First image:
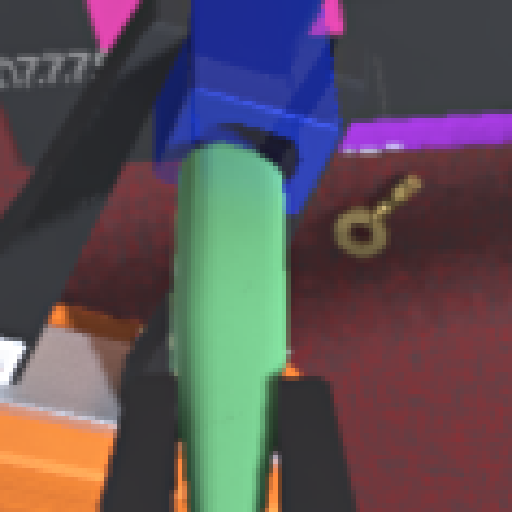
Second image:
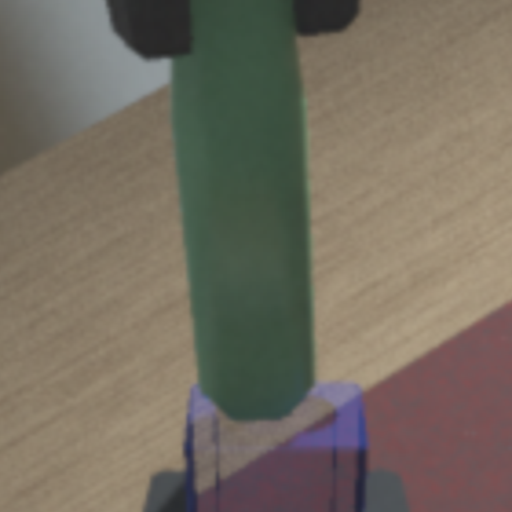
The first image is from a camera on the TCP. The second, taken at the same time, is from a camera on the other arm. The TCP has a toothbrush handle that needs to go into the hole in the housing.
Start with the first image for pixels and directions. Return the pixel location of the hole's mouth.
(246, 155)
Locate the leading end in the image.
(231, 161)
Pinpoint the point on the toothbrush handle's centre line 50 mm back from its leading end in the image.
(227, 424)
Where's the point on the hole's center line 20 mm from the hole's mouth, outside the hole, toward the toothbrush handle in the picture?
(253, 252)
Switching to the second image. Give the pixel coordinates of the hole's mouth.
(275, 413)
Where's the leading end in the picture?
(259, 410)
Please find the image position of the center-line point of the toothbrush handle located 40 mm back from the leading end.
(236, 85)
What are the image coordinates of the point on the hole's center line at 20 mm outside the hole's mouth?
(275, 266)
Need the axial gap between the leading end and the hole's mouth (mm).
1 mm
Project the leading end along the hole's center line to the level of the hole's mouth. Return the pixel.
(259, 416)
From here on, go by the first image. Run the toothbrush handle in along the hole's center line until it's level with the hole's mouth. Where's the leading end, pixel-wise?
(230, 157)
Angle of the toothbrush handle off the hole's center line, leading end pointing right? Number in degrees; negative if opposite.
2
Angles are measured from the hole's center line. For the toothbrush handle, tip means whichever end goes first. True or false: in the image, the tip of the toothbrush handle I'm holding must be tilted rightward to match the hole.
False
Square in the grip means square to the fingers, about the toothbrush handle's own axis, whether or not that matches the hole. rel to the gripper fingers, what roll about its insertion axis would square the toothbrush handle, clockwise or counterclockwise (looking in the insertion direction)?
counterclockwise
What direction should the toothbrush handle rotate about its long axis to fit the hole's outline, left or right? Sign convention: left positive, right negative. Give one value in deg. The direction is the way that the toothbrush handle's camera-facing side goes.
-2
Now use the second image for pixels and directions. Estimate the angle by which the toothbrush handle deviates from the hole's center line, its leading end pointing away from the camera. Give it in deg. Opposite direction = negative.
-1
